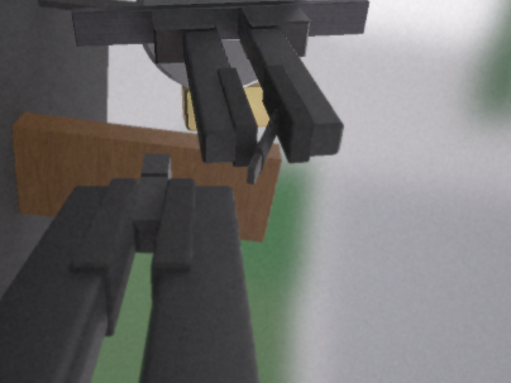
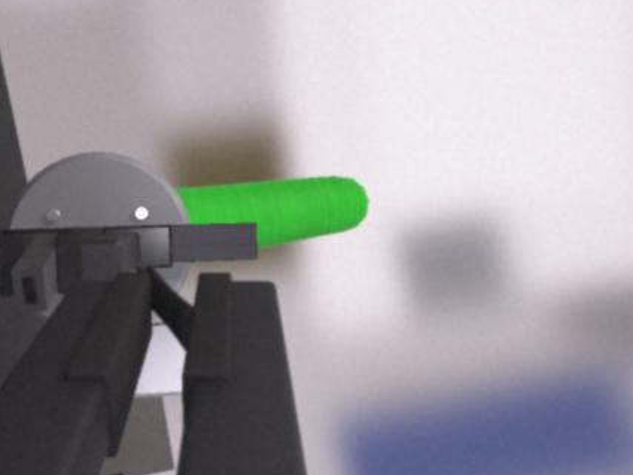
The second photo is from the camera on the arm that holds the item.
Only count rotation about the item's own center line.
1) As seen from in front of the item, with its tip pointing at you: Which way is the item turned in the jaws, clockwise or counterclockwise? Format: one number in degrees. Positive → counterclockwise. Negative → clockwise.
0
